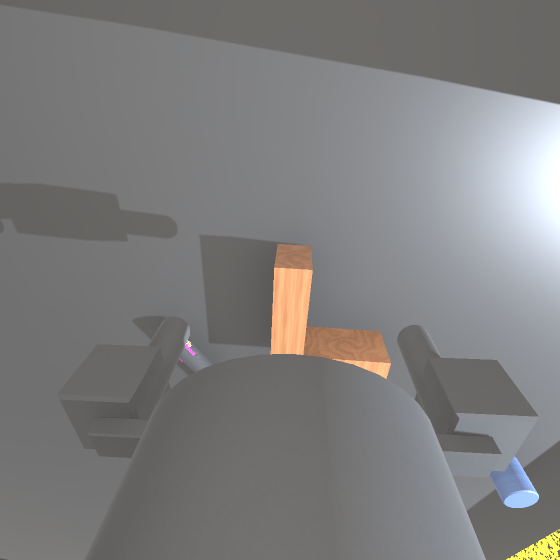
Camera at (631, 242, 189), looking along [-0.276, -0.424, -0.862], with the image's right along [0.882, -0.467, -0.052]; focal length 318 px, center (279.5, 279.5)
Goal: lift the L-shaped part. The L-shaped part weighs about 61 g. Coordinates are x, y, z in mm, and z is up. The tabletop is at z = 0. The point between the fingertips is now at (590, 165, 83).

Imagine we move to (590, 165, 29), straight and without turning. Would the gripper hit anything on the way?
No.

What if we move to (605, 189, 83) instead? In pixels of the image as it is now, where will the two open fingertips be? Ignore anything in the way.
(187, 271) and (418, 278)

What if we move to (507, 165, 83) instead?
(58, 383) and (230, 391)

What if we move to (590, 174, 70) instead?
(187, 296) and (383, 303)

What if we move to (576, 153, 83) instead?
(182, 356) and (375, 364)

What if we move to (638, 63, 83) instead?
(378, 434) and (551, 443)

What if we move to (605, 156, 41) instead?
(245, 281) and (410, 286)

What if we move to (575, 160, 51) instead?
(190, 306) and (355, 312)
